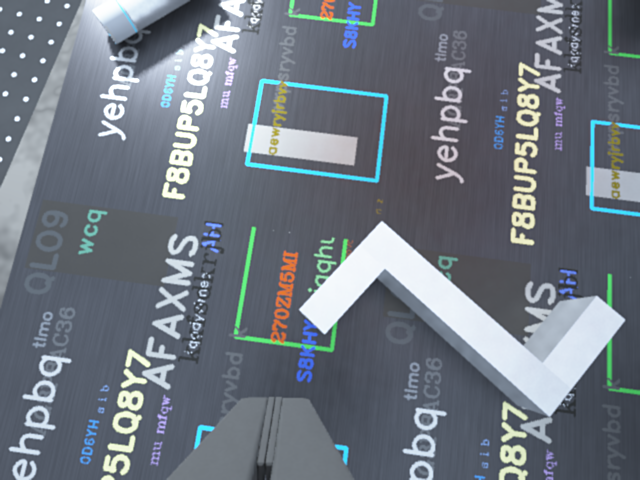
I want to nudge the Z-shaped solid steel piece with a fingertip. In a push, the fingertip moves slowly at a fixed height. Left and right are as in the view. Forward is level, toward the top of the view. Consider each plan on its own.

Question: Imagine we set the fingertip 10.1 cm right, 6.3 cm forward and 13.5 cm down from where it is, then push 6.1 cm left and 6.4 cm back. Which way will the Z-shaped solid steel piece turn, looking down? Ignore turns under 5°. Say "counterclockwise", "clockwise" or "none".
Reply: counterclockwise

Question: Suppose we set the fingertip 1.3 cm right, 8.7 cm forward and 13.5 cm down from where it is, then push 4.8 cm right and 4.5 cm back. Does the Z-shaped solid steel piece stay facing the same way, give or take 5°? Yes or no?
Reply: Yes

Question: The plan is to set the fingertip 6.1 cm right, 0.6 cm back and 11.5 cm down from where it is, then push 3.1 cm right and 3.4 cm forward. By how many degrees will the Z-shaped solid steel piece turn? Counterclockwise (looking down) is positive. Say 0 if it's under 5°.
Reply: 19

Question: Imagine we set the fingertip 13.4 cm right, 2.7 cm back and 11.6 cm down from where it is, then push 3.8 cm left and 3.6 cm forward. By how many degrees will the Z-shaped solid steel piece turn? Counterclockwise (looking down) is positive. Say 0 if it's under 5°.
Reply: 0

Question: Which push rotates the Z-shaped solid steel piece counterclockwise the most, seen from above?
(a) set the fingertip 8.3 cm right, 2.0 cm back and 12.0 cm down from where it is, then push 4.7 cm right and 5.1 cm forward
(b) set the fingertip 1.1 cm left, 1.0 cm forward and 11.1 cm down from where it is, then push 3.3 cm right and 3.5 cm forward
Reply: (a)

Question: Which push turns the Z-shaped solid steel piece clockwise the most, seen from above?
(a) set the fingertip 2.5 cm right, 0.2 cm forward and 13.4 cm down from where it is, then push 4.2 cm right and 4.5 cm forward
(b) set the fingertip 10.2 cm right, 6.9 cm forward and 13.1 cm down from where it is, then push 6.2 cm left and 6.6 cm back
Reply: (a)
